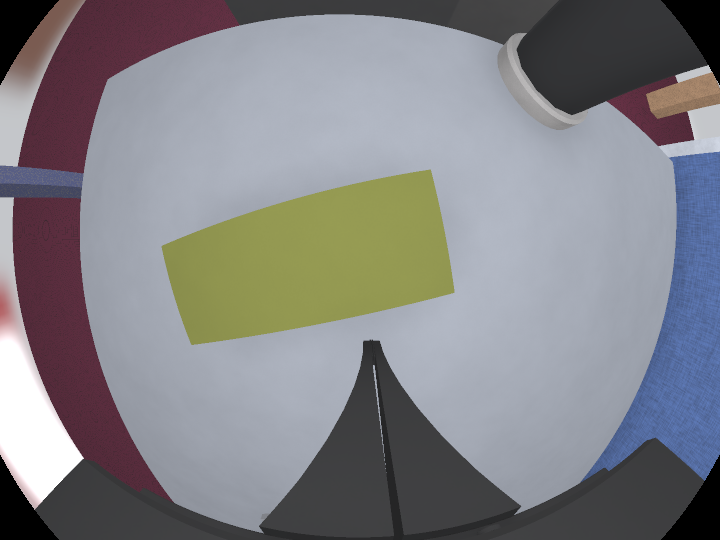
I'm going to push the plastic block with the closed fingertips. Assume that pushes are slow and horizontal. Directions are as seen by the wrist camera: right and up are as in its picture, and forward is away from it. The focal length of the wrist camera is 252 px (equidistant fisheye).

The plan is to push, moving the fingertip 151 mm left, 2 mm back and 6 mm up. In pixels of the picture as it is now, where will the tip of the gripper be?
(167, 322)

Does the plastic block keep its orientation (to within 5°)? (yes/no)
yes

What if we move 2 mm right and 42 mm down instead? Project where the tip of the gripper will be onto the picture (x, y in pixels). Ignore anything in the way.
(373, 402)

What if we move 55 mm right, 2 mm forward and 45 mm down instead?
(449, 399)

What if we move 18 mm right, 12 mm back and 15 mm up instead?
(404, 324)
